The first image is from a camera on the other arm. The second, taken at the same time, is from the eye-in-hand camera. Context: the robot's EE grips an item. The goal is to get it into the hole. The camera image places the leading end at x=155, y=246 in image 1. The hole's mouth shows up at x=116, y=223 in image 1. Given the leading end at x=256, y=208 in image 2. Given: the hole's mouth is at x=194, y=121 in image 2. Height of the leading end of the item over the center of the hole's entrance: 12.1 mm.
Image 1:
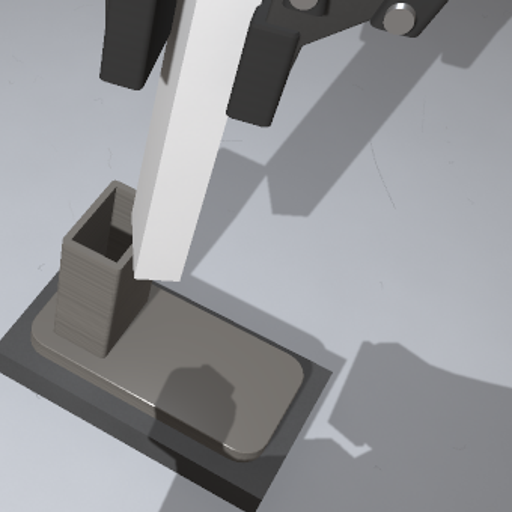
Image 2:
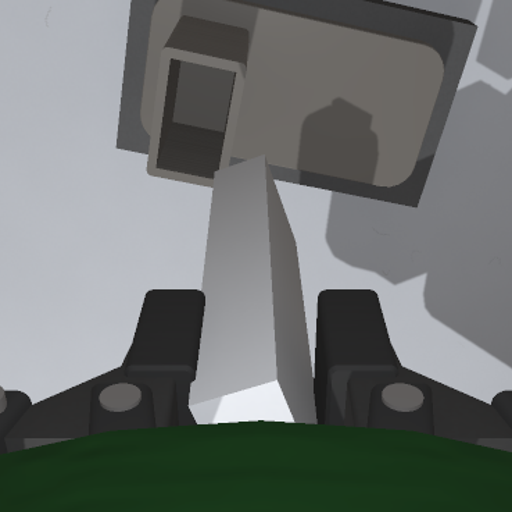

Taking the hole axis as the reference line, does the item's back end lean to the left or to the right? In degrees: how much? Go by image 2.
0.9 deg right
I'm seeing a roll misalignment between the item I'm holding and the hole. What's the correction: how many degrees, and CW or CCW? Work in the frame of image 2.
31.0° CW
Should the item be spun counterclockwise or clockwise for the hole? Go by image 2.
Clockwise
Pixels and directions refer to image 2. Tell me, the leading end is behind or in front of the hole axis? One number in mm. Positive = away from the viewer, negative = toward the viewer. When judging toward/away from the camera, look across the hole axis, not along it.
+13
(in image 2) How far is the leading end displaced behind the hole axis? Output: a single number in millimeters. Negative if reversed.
+13
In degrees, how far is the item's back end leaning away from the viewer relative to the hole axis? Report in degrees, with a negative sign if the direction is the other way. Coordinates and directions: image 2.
+0.1
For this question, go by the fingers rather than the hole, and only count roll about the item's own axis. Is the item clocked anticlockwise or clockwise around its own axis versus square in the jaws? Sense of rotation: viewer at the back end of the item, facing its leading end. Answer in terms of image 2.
Anticlockwise
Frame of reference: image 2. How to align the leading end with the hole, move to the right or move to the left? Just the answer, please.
Left
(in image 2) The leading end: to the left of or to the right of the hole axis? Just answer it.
Right
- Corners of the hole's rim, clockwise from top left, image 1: x=116, y=186, x=160, y=207, x=116, y=262, x=71, y=239
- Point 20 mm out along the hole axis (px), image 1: x=125, y=167
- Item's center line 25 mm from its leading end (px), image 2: x=257, y=260
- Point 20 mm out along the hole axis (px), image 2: x=186, y=151
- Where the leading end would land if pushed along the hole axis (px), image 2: x=256, y=187
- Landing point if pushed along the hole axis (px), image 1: x=148, y=278
